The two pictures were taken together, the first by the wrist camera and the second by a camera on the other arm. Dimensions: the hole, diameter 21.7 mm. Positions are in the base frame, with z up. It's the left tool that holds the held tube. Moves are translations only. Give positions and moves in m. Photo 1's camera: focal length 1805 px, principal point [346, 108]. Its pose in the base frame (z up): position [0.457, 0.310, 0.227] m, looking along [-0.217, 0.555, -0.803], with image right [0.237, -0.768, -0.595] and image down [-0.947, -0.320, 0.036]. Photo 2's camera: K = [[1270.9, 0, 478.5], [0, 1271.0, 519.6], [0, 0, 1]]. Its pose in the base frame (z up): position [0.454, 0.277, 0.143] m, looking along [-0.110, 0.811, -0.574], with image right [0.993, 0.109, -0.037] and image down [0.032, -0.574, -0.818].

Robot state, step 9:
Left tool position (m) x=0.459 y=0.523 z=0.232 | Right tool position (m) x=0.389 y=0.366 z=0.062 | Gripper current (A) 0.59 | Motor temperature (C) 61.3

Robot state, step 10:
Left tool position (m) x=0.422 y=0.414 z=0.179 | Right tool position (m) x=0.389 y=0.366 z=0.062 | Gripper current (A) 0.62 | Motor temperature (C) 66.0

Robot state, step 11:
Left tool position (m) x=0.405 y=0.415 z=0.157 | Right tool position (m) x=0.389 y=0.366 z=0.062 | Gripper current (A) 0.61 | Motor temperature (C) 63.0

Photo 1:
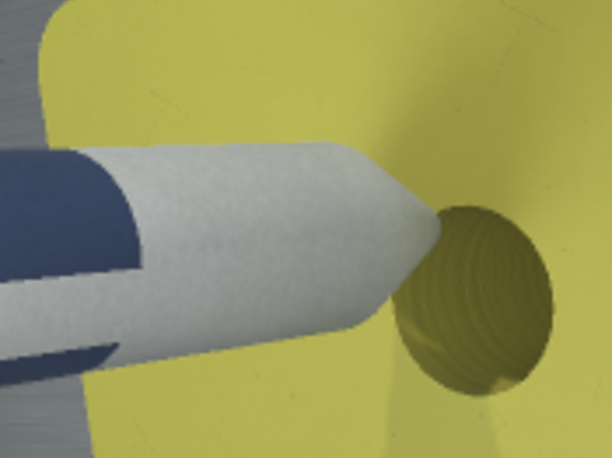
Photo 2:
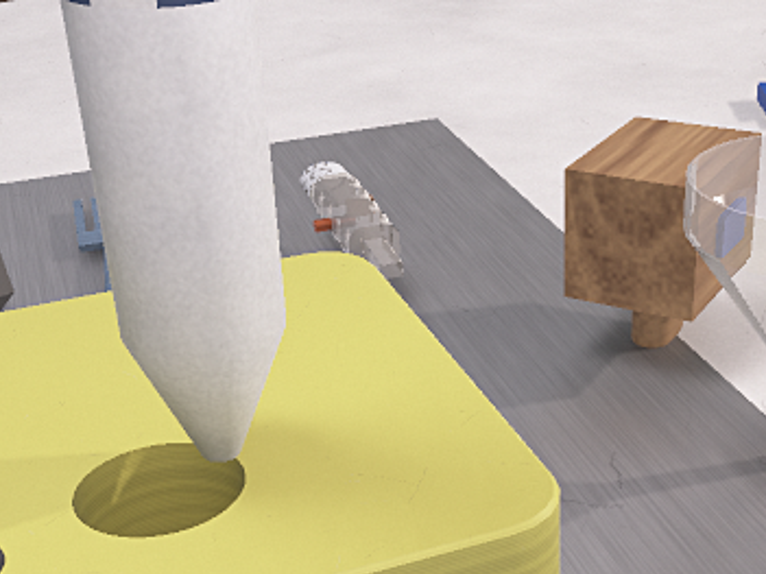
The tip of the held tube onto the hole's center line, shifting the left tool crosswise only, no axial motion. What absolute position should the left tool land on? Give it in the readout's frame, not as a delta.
x=0.399 y=0.407 z=0.157
